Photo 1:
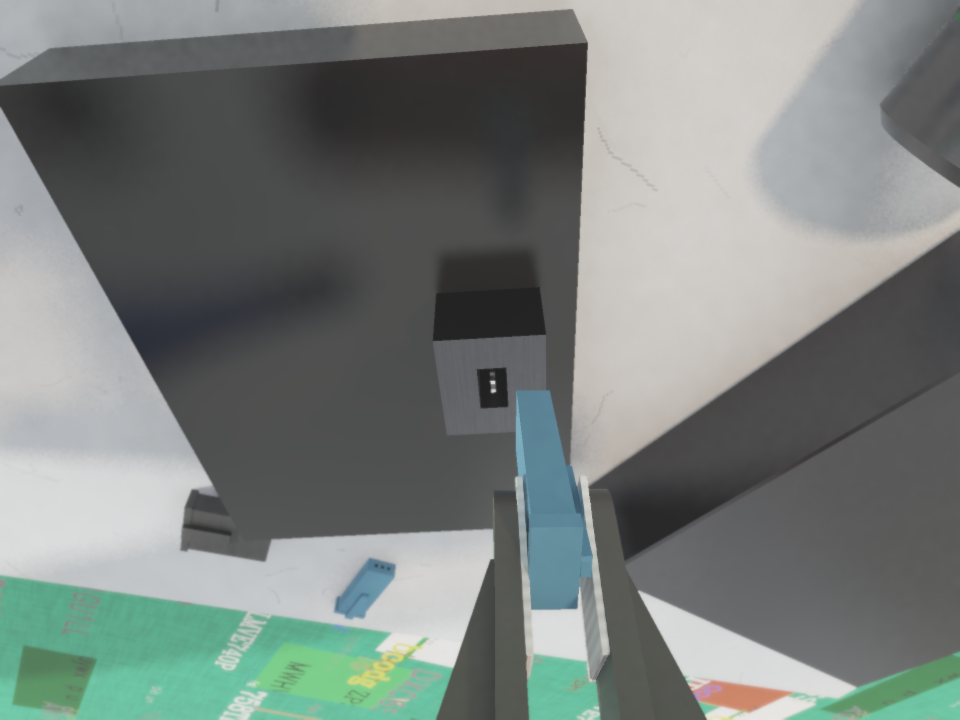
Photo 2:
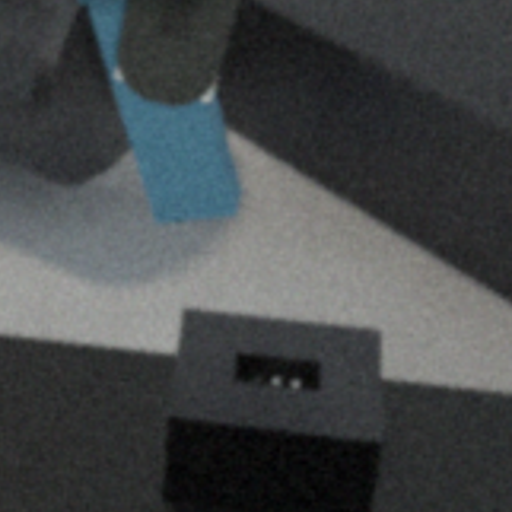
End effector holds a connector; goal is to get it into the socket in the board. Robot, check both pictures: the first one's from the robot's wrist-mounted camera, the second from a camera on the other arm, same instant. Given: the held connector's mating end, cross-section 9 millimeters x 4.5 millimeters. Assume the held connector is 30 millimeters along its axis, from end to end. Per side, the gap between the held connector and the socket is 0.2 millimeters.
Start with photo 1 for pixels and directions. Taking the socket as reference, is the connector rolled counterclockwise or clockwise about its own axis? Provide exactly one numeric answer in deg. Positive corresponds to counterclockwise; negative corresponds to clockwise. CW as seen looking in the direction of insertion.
-3
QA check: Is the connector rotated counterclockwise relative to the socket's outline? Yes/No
No
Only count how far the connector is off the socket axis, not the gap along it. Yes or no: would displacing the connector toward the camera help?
No
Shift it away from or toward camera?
Away
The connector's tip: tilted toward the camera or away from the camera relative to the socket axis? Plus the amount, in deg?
17 degrees away
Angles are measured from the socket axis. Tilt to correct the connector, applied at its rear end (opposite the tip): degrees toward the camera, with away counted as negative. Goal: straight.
-17°
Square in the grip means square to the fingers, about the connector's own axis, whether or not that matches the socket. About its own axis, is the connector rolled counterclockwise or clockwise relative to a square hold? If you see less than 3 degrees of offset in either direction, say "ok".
ok
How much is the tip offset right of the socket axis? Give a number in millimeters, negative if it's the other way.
5.7
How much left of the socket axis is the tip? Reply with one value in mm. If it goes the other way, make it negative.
-5.7
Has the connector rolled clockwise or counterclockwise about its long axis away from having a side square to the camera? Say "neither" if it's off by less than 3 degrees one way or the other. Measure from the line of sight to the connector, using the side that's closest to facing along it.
Clockwise
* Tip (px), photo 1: [532, 417]
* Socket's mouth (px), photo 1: [493, 388]
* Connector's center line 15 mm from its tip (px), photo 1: [541, 481]
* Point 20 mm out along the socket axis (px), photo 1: [496, 484]
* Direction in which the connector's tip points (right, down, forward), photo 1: [0.00, -0.42, 0.91]
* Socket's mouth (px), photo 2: [278, 371]
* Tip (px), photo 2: [199, 209]
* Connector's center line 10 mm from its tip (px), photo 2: [177, 132]
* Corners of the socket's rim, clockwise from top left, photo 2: [236, 351], [321, 361], [321, 391], [233, 381]
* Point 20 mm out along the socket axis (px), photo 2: [295, 224]
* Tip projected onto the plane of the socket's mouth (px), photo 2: [190, 327]
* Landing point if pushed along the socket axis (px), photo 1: [524, 341]
